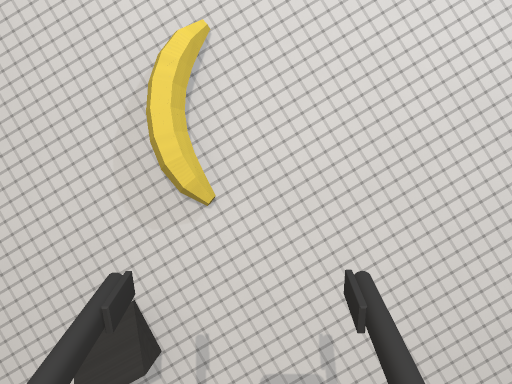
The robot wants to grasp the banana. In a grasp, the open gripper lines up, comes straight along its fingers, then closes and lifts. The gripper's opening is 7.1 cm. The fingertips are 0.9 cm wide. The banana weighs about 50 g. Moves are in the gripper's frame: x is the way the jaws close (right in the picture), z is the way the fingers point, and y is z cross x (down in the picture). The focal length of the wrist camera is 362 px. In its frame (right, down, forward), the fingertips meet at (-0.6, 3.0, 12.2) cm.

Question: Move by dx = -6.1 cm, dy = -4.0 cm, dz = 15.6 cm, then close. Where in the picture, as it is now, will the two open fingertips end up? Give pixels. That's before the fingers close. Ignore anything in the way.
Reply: (117, 111) and (216, 109)

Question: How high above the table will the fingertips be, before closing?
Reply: 1.0 cm

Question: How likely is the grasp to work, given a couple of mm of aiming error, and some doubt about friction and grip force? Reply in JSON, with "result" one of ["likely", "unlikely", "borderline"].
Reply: {"result": "likely"}

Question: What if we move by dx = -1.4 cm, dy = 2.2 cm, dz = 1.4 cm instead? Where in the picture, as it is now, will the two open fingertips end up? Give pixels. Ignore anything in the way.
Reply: (118, 309) and (297, 309)

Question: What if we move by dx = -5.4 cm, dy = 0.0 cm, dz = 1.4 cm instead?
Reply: (8, 262) and (193, 260)

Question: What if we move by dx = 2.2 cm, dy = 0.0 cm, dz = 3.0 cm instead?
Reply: (210, 241) and (383, 240)

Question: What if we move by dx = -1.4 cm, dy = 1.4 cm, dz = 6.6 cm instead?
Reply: (153, 233) and (288, 232)

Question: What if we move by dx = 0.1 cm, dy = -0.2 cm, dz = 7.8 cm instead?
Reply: (185, 198) and (317, 196)
